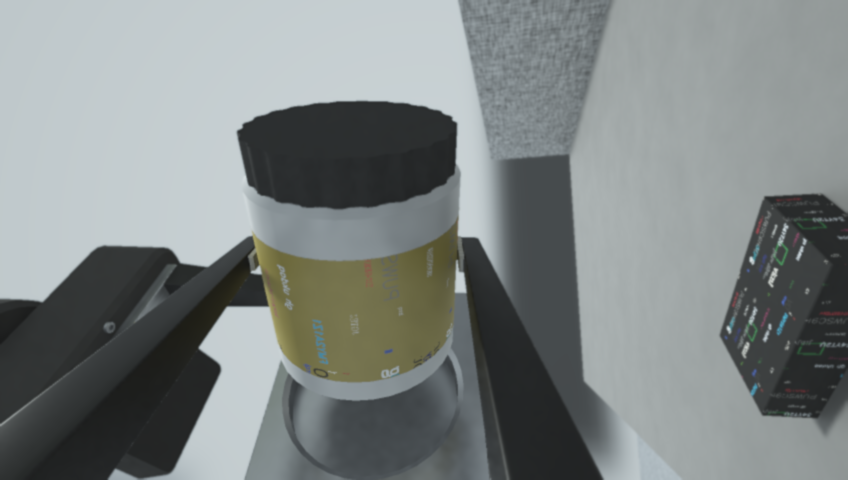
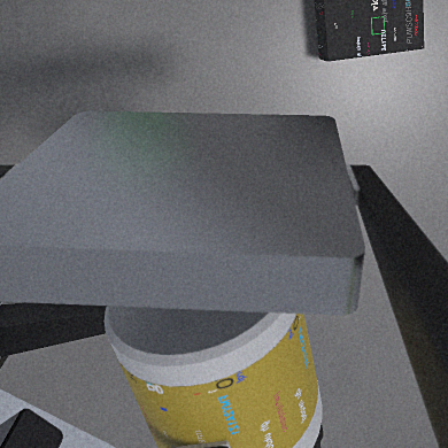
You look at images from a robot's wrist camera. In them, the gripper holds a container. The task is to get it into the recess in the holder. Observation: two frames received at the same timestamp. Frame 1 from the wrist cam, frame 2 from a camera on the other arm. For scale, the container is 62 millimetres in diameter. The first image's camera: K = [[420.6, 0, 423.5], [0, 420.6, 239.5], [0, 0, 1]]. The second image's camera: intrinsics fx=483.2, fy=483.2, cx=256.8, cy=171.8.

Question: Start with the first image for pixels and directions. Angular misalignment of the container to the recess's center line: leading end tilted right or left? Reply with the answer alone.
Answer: Left

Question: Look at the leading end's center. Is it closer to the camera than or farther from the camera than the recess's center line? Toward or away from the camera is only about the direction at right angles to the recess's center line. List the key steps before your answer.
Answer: The first image: leading end at [368, 334], recess at [374, 383]
The second image: leading end at [198, 282], recess at [177, 213]
Let g be the gap along the axis, d the offset away from the first image's camera, and s the offset to the right in the first image
s ≈ 0.7 mm
In the first image it looks 17.3 mm out along the axis: 0.51 g + 0.86 d = 17.3
In the second image it looks 22.7 mm out along the axis: 0.85 g + 0.24 d - 0.46 s = 22.7
Solving: g = 25.7 mm, d = 4.9 mm
Answer: Farther

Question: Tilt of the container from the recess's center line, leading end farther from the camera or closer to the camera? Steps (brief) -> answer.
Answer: Leading end at [368, 334]
50 mm back along its center line: [358, 211]
If it were straight, that would be at [353, 229]
The difference has a component of 19.4 px farther from the camera
At about 2.07 px/mm, that's 19.4 / 2.07 = 9.4 mm
Its rear end leans asin(9.4 / 50) = 11° that way, so its leading end points closer to the camera
Answer: Closer
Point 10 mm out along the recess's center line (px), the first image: [371, 369]
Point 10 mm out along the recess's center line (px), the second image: [179, 241]
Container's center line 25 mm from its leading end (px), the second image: [216, 339]
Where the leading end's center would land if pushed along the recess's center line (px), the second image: [193, 215]
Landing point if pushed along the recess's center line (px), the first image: [373, 371]

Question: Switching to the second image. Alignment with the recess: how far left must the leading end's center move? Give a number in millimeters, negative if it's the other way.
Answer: 4.8

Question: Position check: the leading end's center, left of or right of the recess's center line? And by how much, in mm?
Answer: 4.8 mm right
